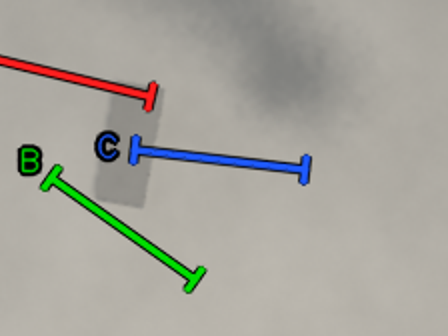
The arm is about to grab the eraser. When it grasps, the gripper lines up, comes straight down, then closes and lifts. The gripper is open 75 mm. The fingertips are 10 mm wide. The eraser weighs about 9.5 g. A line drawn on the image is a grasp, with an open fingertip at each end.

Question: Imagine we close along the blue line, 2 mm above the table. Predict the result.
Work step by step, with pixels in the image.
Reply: Open fingertips: (134, 149) and (305, 169)
Way in: a finger hits the eraser at (132, 156).
Answer: A finger hits the eraser on the way in.
